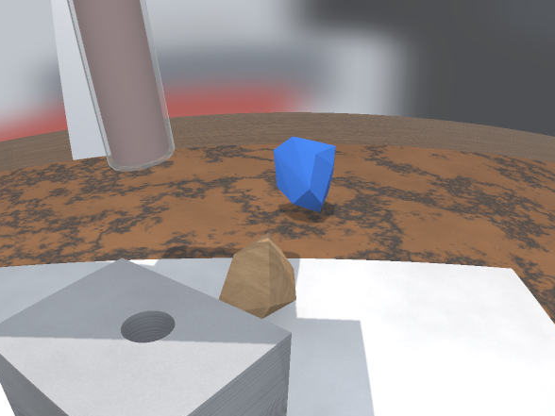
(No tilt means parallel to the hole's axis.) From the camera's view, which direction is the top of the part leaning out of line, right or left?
Left
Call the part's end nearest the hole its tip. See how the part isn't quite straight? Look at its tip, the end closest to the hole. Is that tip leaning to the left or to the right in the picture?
Right
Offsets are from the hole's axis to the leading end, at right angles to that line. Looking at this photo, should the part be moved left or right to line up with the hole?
It should be moved left.
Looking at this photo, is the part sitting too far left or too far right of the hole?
It's sitting too far right.
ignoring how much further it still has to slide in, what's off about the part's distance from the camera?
it's too close
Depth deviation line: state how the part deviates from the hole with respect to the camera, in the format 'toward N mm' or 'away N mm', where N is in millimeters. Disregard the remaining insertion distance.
toward 13.4 mm
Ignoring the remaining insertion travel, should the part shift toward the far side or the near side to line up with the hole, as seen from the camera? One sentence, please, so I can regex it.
It should shift toward the far side.
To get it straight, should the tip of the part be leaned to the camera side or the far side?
Lean it 4° to the camera side.
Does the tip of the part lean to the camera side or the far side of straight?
It leans to the far side, by 4°.
